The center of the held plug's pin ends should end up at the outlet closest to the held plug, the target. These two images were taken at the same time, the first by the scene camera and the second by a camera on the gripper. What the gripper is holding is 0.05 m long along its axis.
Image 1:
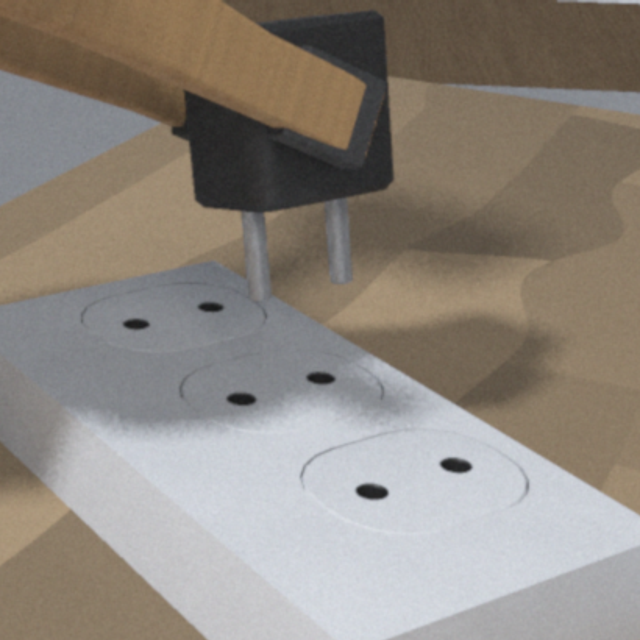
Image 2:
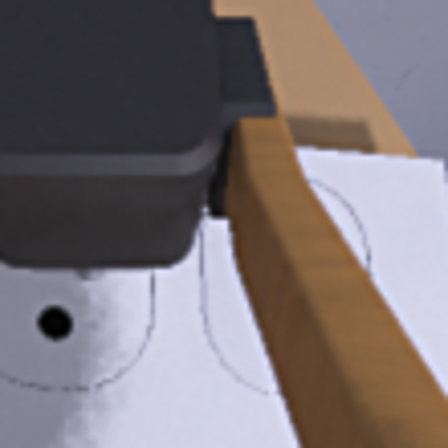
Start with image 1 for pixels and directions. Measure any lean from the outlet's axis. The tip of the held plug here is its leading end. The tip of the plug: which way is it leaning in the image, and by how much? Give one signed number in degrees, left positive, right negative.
-9°

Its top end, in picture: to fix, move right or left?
right

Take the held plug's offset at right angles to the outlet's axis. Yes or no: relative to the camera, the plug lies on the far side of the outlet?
Yes

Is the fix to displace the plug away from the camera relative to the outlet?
No

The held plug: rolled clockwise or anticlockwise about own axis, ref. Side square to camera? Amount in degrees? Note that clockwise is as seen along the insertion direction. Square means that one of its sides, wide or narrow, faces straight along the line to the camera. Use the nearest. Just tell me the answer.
Anticlockwise, 35 degrees

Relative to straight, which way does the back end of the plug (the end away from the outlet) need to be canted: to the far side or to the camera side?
Camera side

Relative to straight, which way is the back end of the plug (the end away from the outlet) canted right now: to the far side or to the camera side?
Far side

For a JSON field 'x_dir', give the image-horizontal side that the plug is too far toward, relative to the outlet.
right

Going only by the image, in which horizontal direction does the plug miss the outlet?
Rightward
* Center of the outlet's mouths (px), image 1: (281, 388)
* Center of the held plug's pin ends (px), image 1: (301, 291)
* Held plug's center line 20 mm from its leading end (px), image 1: (293, 186)
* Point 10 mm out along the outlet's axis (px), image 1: (285, 342)
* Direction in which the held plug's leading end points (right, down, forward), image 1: [0.11, 0.95, 0.29]
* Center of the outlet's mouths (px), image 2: (56, 265)
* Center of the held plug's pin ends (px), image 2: (90, 205)
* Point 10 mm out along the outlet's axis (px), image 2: (71, 246)
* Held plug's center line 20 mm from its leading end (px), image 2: (90, 146)
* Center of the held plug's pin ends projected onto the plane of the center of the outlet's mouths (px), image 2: (58, 248)
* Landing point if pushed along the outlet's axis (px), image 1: (294, 386)
